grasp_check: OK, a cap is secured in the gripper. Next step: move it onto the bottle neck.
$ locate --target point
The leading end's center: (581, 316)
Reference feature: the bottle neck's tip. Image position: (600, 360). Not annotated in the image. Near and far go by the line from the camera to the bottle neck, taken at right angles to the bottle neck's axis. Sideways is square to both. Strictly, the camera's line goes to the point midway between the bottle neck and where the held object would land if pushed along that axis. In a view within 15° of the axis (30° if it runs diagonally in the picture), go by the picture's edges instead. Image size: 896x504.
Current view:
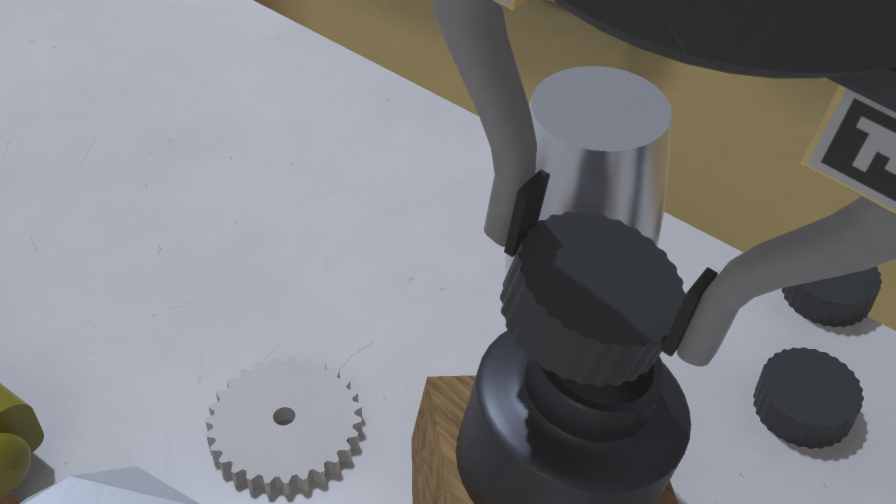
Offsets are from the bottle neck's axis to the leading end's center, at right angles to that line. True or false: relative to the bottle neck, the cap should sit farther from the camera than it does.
True
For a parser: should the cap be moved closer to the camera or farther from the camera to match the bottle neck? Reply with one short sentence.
It should be moved farther from the camera.
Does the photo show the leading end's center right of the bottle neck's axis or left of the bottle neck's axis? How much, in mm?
Left, 7.2 mm
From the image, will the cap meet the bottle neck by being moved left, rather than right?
No
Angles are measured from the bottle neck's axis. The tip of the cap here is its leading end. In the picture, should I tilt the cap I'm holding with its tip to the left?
No
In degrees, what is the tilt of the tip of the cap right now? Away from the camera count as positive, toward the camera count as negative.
+2.0°
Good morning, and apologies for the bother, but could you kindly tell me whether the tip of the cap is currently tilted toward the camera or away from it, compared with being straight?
Away
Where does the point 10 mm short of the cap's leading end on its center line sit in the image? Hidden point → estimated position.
(597, 285)
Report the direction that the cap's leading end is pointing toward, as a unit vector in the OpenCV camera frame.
[-0.24, 0.66, 0.71]
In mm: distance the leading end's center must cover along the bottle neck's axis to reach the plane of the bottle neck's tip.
12.9 mm
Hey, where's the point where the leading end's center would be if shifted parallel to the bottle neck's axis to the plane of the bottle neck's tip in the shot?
(565, 356)
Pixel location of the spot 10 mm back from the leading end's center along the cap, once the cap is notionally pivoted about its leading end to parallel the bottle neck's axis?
(594, 282)
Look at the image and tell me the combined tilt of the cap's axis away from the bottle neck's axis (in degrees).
5.6°
